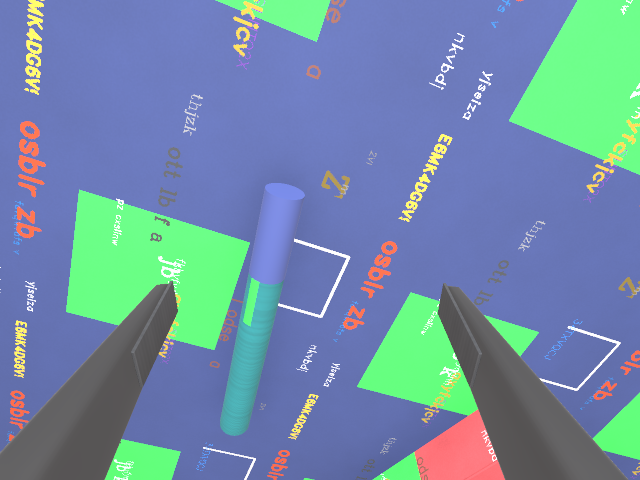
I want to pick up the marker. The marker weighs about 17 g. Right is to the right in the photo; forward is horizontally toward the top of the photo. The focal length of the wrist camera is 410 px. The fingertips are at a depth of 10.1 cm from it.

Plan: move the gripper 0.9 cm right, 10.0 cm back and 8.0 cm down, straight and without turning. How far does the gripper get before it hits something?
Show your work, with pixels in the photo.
Path of the gripper's tip: (309, 297) to (329, 362)
Height above the table: 8.0 cm to 0.0 cm
After 10.3 cm, a finger hits the marker at (252, 350).
Answer: About 10.3 cm

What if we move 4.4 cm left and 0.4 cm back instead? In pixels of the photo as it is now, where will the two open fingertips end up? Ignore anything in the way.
(0, 309) and (264, 311)

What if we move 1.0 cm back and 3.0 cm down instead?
(208, 265) and (410, 267)

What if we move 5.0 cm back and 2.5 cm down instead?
(219, 370) and (402, 371)
